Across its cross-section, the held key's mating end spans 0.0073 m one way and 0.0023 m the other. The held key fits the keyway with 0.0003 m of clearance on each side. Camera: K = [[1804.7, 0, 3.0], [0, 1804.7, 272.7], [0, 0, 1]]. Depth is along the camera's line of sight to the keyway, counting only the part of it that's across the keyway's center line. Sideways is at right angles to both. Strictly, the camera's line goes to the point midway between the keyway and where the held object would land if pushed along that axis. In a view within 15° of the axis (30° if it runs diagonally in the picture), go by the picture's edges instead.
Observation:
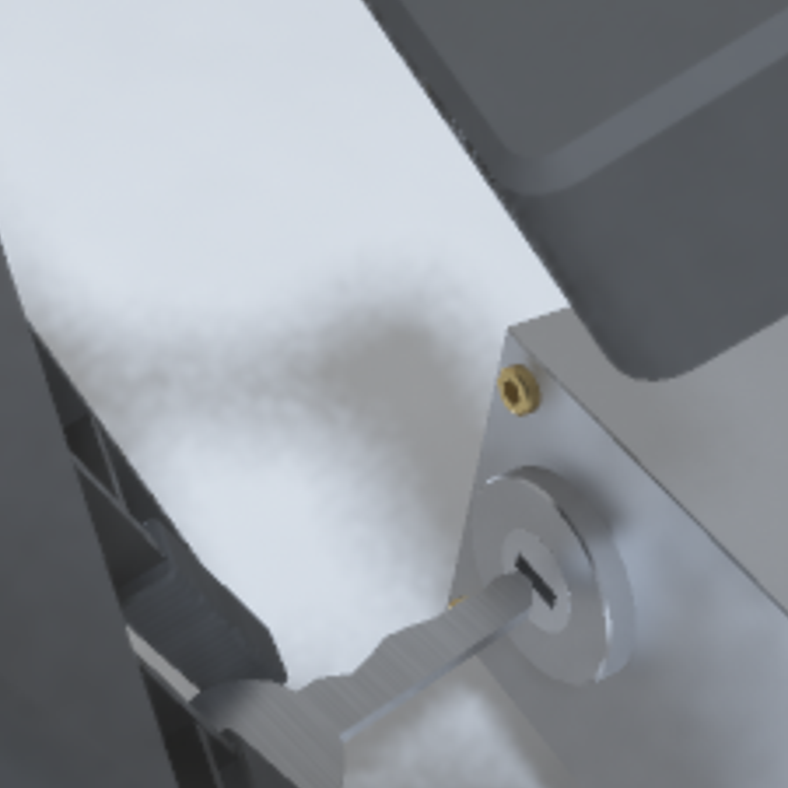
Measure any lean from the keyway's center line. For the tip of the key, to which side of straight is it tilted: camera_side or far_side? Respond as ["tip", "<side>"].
["tip", "far_side"]
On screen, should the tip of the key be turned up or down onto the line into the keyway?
down
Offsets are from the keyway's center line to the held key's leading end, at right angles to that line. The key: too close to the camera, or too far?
Too close
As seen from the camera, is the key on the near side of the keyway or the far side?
near
